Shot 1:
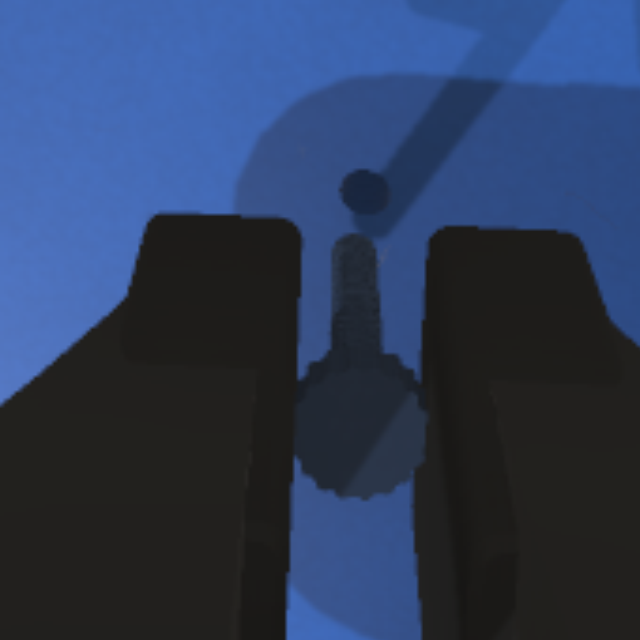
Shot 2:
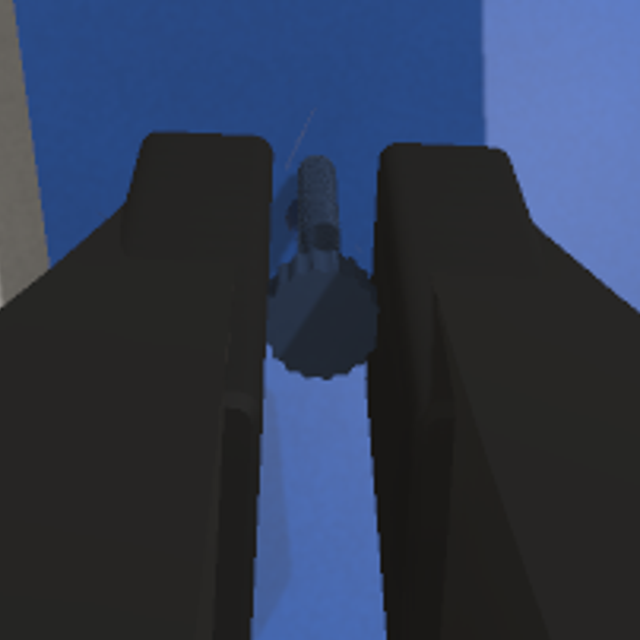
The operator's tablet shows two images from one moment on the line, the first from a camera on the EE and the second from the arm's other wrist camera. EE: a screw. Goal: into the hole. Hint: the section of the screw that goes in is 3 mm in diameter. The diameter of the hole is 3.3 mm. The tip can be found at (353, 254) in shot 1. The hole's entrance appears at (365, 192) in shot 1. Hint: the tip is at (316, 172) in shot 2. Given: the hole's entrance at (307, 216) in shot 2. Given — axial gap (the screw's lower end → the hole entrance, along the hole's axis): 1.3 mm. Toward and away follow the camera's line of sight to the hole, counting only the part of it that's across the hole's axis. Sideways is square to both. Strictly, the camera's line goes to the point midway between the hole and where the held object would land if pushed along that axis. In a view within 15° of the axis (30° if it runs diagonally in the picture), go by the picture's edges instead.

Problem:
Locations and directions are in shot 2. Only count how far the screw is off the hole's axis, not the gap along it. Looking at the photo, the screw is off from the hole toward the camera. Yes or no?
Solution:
Yes
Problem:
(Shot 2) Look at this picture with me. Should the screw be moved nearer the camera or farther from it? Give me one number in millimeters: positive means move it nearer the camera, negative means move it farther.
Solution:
-3.0 mm
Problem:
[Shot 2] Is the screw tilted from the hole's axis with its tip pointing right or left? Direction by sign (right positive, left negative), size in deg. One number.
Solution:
12
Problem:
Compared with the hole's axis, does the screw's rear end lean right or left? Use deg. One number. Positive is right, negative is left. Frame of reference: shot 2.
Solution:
-12
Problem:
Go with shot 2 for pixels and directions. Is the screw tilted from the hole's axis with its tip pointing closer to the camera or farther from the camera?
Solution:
closer
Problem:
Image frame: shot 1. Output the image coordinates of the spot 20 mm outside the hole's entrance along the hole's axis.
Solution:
(316, 391)
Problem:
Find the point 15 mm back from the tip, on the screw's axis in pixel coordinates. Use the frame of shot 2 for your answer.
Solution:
(319, 269)
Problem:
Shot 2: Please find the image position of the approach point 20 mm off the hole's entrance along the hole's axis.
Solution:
(355, 311)
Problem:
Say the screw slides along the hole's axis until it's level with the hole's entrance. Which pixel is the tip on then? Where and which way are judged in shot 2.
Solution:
(313, 167)
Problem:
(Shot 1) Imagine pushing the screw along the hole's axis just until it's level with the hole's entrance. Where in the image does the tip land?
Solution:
(356, 243)
